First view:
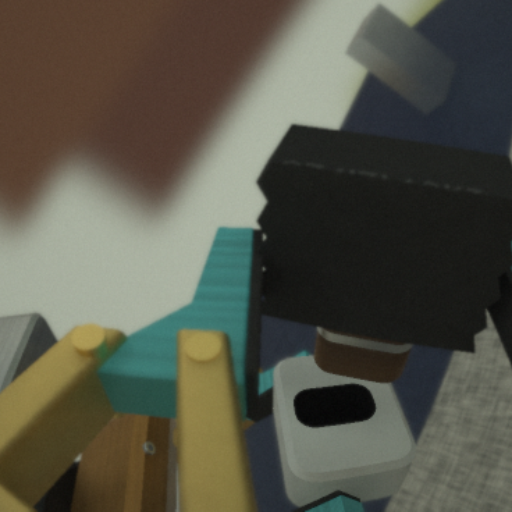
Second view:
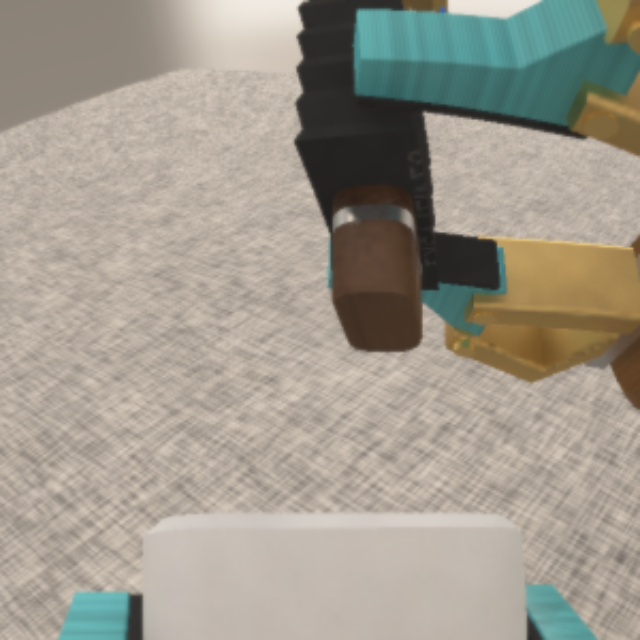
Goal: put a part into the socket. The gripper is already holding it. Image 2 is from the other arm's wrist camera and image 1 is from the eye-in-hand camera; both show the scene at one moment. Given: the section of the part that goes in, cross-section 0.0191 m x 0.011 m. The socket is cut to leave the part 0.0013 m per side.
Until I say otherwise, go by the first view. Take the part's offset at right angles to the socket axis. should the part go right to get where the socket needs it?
no

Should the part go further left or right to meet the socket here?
left

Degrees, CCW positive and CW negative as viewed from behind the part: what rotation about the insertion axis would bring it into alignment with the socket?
23°

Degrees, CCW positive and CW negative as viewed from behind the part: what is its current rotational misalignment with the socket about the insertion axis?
-23°

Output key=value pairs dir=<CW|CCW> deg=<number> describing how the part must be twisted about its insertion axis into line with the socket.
dir=CCW deg=23

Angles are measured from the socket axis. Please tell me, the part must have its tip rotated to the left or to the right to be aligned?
To the right.

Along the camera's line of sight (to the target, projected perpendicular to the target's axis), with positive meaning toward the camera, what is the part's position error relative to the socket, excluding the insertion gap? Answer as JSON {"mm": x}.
{"mm": 9}

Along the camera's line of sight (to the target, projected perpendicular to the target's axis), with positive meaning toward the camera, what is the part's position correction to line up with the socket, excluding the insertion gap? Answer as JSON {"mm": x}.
{"mm": -9}

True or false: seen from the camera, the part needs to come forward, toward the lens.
False

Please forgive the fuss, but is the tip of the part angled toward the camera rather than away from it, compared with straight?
No

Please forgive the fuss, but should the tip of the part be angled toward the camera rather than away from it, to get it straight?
Yes

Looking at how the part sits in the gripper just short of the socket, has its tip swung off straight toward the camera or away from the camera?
Its tip has swung 6° away from the camera.

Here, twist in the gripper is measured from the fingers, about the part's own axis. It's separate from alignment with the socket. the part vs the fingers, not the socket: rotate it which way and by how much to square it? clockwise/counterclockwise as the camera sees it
counterclockwise, 16°

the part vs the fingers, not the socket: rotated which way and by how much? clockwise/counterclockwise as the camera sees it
clockwise, 16°
